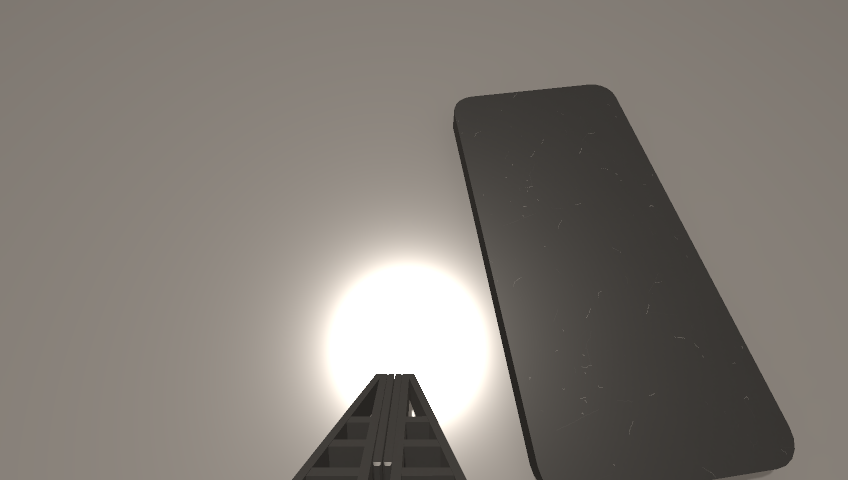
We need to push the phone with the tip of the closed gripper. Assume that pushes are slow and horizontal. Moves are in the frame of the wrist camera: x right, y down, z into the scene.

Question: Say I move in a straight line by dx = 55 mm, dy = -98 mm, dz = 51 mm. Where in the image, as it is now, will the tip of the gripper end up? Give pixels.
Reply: (529, 118)

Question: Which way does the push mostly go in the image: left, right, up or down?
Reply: up

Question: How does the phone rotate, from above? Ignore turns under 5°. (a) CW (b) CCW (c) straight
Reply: a
